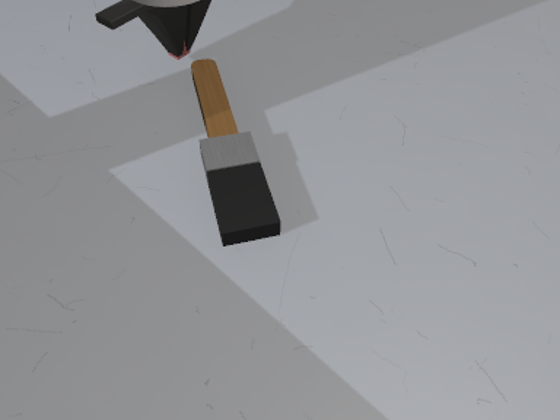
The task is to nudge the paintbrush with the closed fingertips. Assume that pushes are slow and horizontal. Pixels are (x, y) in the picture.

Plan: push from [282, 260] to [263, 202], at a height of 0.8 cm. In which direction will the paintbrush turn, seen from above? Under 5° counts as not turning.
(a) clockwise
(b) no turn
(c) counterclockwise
b
